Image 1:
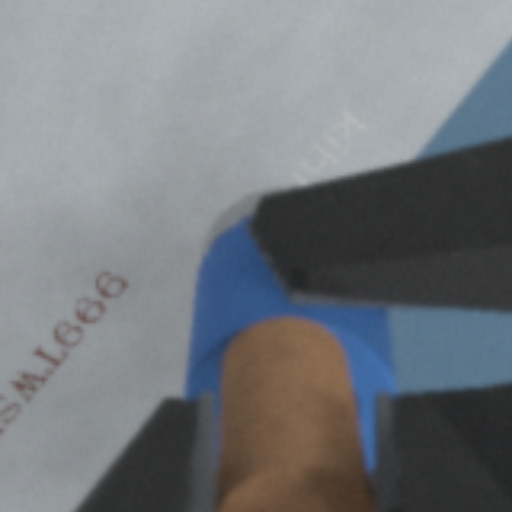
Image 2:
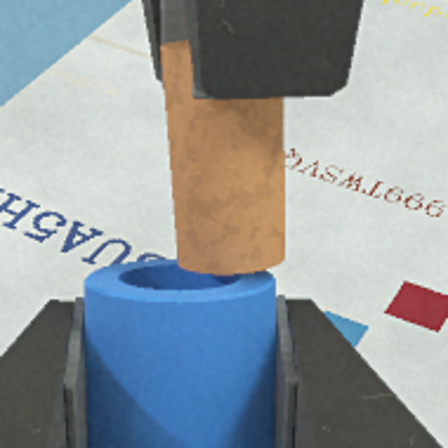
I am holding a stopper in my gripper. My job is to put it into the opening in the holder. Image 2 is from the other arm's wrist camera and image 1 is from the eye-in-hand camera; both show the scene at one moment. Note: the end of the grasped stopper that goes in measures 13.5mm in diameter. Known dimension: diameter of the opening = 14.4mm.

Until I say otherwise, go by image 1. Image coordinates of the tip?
(284, 369)
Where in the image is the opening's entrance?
(290, 414)
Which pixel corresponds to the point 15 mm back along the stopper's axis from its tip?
(291, 457)
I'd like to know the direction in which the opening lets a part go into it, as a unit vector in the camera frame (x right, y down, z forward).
[0.02, -0.22, 0.98]
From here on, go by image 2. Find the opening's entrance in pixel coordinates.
(179, 276)
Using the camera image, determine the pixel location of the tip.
(231, 260)
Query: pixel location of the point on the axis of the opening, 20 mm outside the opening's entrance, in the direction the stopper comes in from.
(178, 107)
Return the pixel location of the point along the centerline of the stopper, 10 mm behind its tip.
(228, 178)
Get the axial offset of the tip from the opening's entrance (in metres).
0.0015
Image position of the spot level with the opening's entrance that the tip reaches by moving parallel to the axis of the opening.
(231, 272)
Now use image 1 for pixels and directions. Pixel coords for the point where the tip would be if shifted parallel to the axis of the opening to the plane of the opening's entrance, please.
(284, 362)
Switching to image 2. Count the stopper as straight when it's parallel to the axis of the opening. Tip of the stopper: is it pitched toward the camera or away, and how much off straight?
Away, 3.1°
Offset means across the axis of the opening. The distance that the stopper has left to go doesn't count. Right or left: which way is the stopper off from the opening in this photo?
It's off to the right.
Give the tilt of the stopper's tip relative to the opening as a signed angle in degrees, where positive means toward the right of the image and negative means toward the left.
+2.2°
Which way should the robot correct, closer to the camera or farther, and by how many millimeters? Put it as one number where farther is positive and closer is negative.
-2.1 mm
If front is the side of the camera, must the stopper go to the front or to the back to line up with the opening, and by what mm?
To the front, 2.1 mm.
